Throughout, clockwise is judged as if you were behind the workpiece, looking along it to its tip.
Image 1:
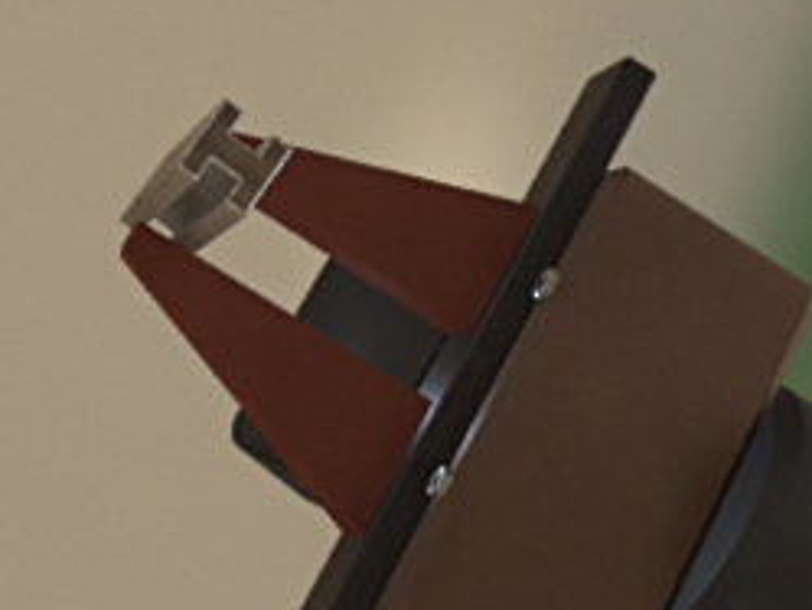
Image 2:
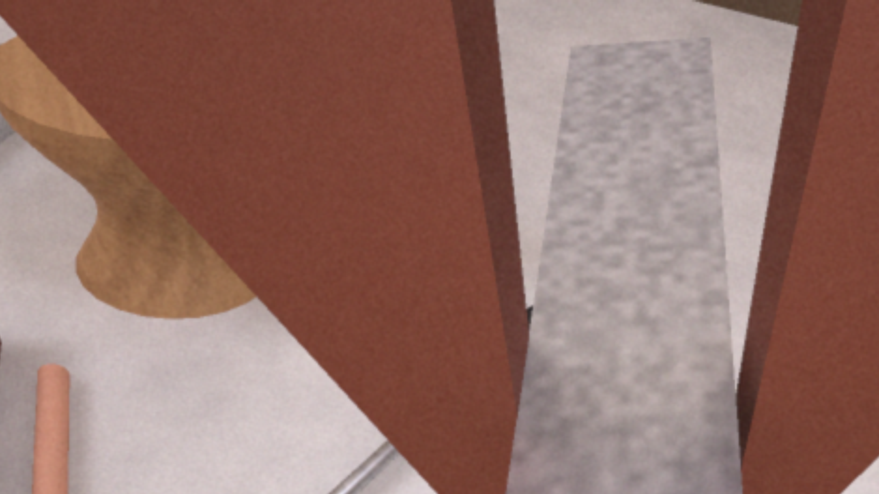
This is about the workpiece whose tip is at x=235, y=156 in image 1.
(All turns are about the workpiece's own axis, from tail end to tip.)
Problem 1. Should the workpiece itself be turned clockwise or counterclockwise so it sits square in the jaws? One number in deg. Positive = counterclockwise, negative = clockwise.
-5
